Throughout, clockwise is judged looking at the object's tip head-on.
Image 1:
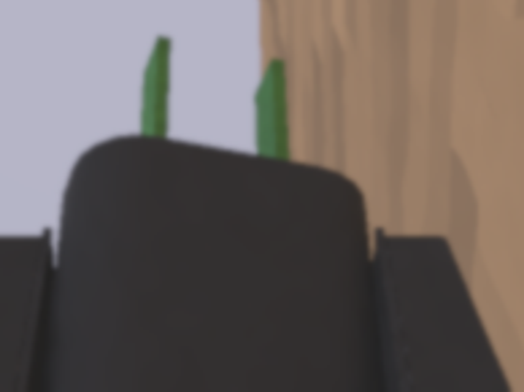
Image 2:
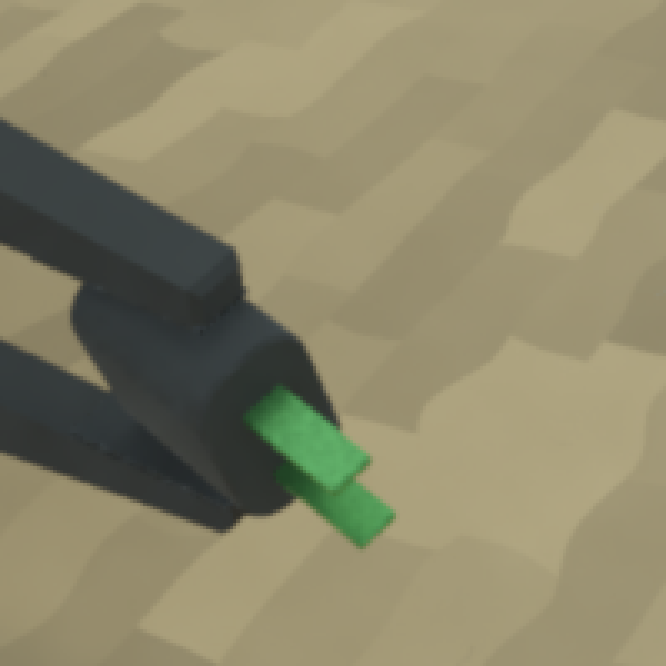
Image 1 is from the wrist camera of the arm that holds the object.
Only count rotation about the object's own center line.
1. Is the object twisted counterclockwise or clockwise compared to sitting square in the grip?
counterclockwise
